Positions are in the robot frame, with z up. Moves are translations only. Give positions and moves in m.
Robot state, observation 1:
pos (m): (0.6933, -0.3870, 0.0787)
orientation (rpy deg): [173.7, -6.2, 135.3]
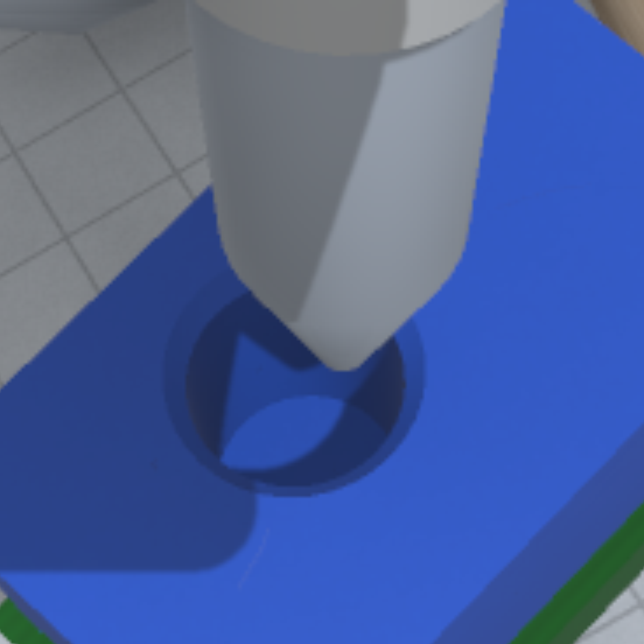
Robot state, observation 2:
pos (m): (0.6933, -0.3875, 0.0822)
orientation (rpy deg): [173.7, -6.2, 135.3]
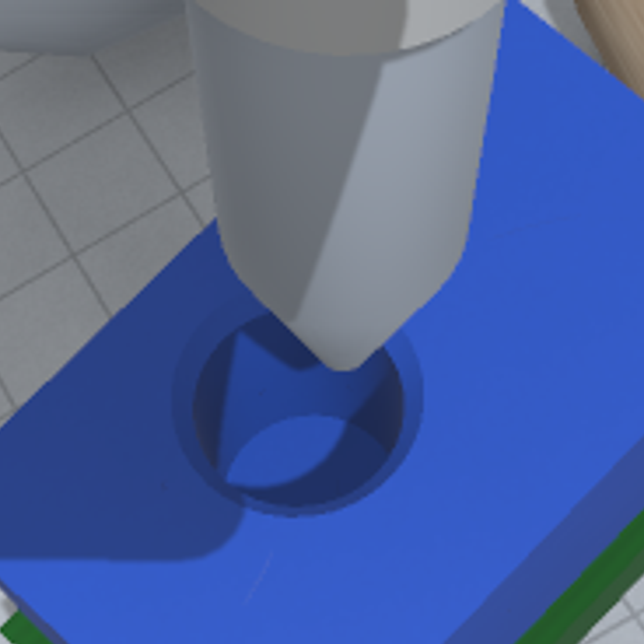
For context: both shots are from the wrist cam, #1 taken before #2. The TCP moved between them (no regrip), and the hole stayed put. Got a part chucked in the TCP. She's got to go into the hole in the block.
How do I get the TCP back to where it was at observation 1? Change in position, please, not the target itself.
(0.0000, 0.0005, -0.0035)
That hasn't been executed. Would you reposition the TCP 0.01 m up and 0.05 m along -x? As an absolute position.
(0.6433, -0.3875, 0.0922)
